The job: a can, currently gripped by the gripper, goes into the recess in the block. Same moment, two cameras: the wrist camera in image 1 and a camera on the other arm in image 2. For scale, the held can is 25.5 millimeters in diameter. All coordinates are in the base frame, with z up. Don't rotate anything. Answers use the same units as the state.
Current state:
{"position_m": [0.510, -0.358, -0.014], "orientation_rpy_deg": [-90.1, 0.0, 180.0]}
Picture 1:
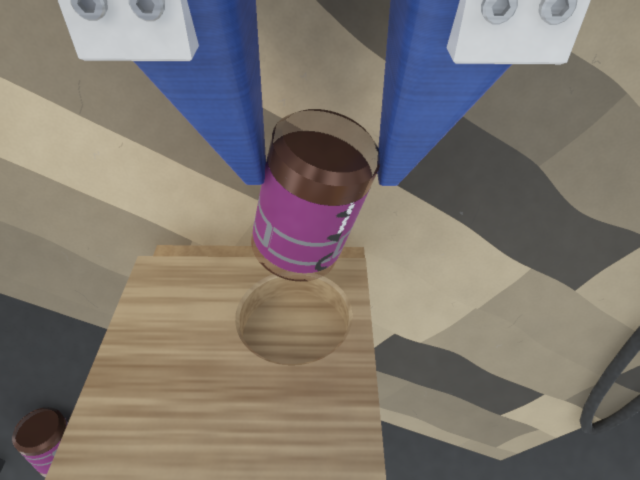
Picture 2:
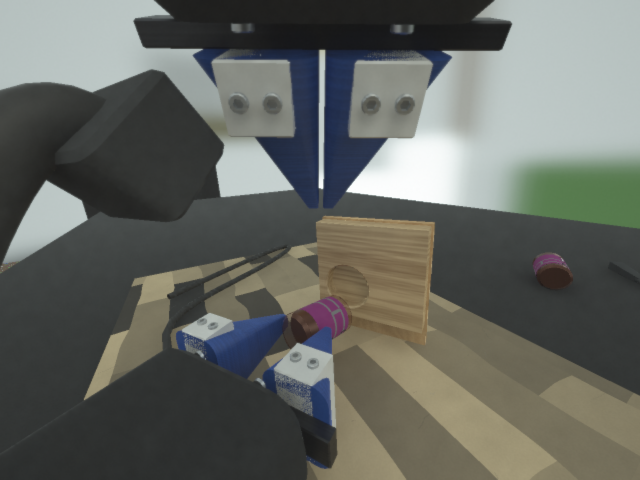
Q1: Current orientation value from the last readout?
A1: [-90.1, 0.0, 180.0]
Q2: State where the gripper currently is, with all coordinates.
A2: [0.510, -0.358, -0.014]
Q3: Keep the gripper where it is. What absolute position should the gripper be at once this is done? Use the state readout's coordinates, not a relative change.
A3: [0.510, -0.358, -0.014]
